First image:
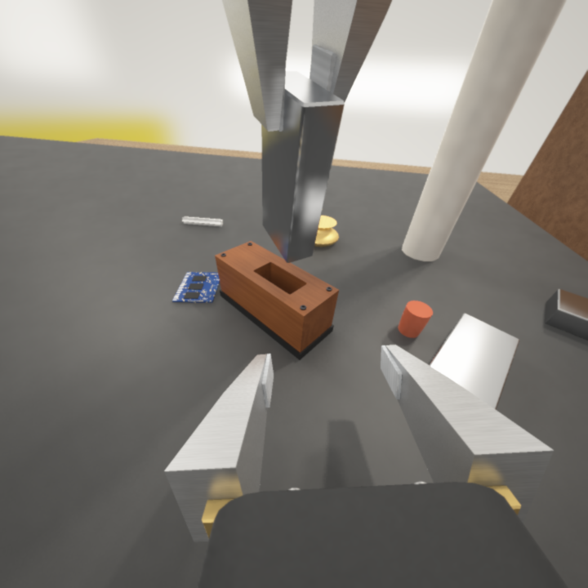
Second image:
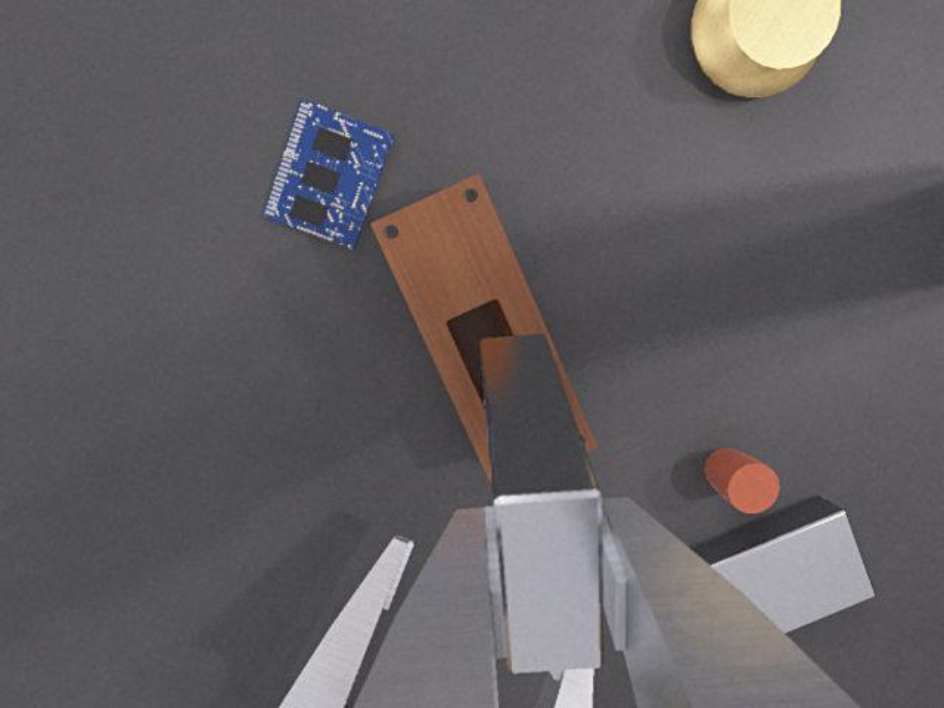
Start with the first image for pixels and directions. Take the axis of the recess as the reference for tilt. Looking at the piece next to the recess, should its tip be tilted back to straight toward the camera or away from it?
Its tip should be tilted back toward the camera.
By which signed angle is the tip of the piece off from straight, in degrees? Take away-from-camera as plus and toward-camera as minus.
+13°
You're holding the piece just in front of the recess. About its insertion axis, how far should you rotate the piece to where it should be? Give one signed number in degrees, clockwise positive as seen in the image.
-19°
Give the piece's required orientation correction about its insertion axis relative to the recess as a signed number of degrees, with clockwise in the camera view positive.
-19°
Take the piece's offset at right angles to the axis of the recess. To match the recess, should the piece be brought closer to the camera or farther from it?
Farther
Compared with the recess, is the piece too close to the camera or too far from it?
Too close
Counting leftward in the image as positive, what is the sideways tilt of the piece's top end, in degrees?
-3°
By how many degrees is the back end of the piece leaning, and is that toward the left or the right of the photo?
3°, toward the right.
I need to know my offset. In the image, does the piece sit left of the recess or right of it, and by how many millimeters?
Right of it, 5 mm
